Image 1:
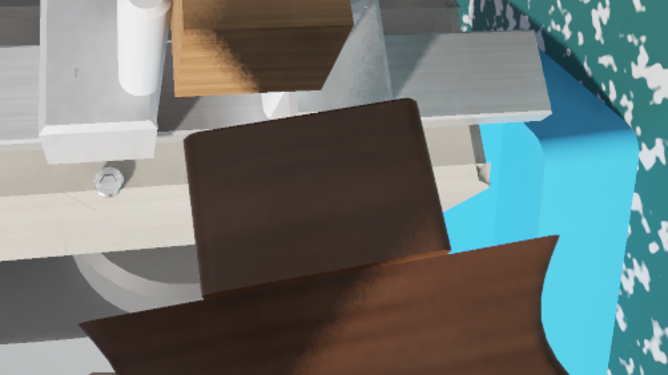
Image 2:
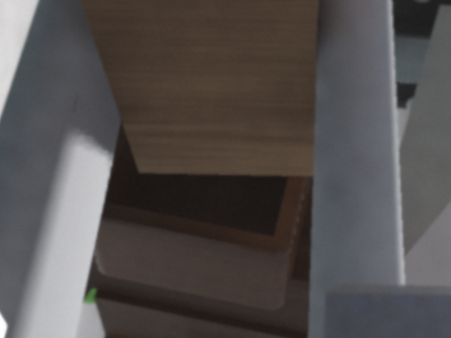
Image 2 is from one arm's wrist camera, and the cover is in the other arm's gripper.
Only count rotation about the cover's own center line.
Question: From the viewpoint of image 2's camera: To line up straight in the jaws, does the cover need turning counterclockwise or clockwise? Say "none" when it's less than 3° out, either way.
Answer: none
